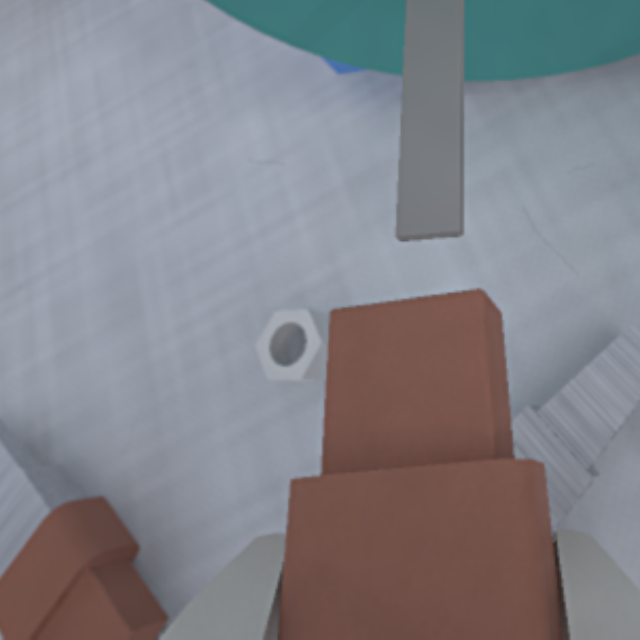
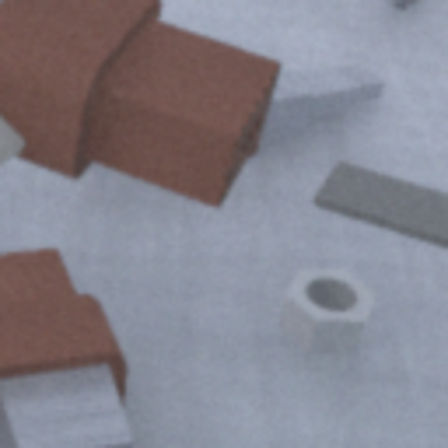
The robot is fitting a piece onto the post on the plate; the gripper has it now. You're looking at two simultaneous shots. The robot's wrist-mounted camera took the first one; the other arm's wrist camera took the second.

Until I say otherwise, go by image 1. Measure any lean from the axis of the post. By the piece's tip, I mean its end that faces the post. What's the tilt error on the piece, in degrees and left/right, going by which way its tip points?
3° left
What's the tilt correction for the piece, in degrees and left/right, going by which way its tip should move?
3° right
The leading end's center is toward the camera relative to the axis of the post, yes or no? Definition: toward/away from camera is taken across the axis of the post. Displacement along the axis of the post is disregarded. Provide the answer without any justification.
yes
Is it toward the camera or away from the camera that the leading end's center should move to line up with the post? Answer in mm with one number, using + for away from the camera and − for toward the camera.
3
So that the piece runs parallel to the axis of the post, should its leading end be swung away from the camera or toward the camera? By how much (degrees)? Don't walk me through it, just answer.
8° toward
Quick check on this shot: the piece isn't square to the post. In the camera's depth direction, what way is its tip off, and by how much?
Away from the camera, 8°
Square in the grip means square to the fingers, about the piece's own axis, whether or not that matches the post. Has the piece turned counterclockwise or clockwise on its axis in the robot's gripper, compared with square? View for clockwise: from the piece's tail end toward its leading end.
counterclockwise
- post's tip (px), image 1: (429, 238)
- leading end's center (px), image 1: (418, 310)
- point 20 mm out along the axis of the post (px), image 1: (425, 393)
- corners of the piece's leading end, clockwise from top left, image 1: (327, 309), (483, 287), (503, 312), (364, 330)
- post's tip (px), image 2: (325, 182)
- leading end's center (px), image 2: (251, 134)
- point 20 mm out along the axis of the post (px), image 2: (179, 135)
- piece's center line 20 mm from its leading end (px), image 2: (106, 82)
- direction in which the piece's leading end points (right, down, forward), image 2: [0.91, 0.35, -0.21]
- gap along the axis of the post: 10 mm
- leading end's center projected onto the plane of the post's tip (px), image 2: (330, 158)
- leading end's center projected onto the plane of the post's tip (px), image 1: (421, 231)
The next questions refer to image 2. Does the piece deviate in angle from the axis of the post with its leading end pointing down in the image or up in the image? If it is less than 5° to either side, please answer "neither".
neither
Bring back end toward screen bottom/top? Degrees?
Toward screen bottom, 2°
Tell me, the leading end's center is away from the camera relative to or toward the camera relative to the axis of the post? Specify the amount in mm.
2 mm toward
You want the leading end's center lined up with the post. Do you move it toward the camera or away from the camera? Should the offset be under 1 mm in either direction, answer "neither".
away
